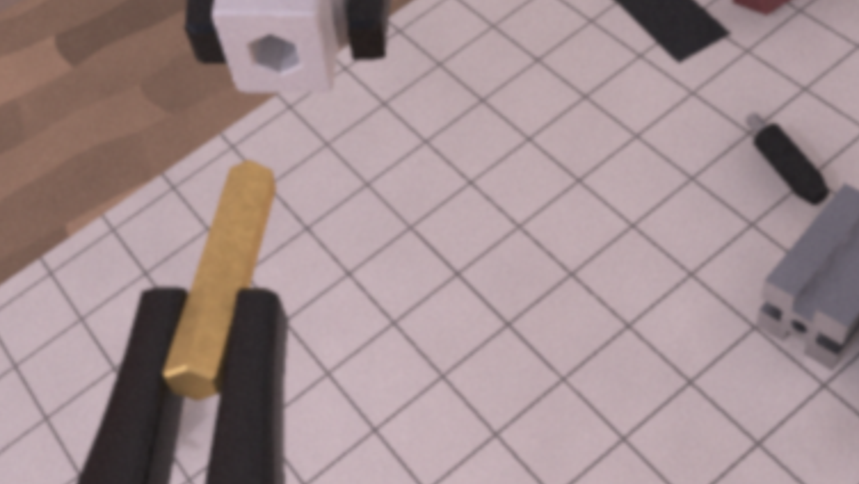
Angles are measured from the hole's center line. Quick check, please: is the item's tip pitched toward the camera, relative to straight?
No
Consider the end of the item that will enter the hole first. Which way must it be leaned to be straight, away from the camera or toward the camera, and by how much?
Toward the camera, 11°
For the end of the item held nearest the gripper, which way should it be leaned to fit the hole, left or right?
right
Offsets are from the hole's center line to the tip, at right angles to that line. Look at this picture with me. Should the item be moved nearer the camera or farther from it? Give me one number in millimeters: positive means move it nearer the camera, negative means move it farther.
+3 mm
